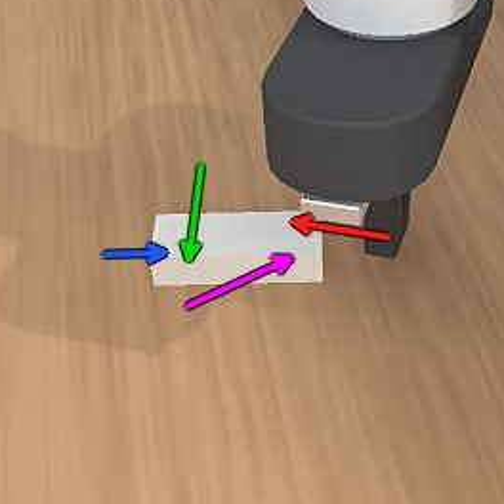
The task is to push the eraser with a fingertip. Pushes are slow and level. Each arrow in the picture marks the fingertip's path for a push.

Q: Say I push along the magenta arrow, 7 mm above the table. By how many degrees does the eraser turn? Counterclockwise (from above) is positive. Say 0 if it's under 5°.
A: 20
